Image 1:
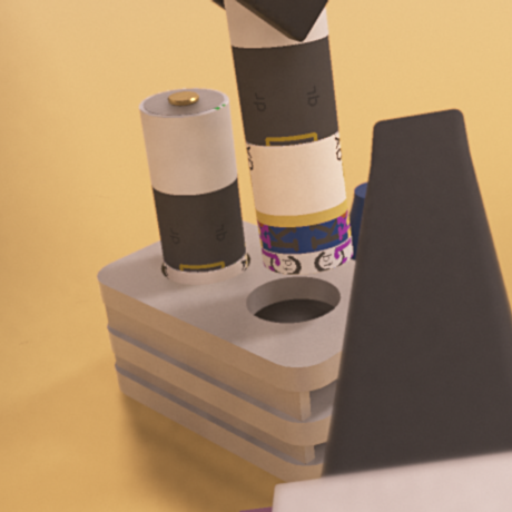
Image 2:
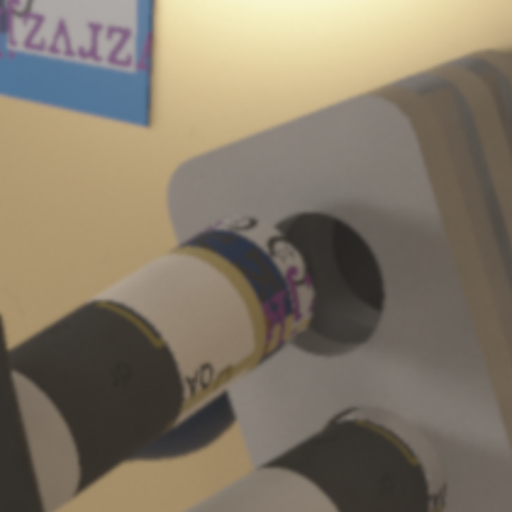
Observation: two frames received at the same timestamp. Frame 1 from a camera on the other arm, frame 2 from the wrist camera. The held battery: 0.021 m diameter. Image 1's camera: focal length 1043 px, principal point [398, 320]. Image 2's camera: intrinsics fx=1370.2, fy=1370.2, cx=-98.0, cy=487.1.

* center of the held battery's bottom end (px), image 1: [308, 258]
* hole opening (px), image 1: [293, 299]
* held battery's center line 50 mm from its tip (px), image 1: [280, 41]
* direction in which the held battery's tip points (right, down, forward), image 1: [0.09, 0.91, 0.41]
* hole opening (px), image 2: [317, 285]
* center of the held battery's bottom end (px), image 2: [253, 282]
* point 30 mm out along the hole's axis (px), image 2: [192, 347]
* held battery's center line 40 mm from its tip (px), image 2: [73, 402]
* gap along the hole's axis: 11 mm
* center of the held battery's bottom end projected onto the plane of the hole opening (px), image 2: [299, 260]
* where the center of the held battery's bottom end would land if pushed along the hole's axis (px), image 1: [311, 301]
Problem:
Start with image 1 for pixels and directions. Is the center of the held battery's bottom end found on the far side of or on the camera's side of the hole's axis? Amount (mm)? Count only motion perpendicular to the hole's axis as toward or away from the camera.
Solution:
camera's side, 2 mm
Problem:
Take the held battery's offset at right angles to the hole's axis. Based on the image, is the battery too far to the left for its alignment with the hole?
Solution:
No
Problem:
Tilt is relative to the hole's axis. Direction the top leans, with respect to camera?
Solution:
Away from the camera.
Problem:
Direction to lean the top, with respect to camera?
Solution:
Toward the camera.
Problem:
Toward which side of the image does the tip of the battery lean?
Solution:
Right
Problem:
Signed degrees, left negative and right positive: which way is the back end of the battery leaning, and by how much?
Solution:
-3°
